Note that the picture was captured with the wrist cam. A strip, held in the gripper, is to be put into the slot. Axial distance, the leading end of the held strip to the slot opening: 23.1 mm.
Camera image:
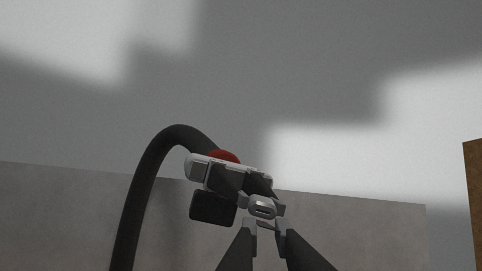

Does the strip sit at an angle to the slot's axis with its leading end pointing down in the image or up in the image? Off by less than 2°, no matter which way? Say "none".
down
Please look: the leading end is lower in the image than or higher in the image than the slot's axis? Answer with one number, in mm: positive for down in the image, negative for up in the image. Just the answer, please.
-0.5
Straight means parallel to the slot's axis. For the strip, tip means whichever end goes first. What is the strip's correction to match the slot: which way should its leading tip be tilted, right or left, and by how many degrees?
Right, 2.4 degrees
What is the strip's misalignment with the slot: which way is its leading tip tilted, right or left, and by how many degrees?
Left, 2.4 degrees
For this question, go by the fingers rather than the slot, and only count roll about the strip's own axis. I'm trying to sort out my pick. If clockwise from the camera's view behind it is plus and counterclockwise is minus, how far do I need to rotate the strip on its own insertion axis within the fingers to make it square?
-13.6°
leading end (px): [258, 220]
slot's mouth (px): [263, 211]
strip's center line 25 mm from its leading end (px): [262, 223]
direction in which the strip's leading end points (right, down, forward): [-0.02, 0.24, 0.97]
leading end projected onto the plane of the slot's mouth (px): [256, 211]
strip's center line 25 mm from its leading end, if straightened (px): [260, 233]
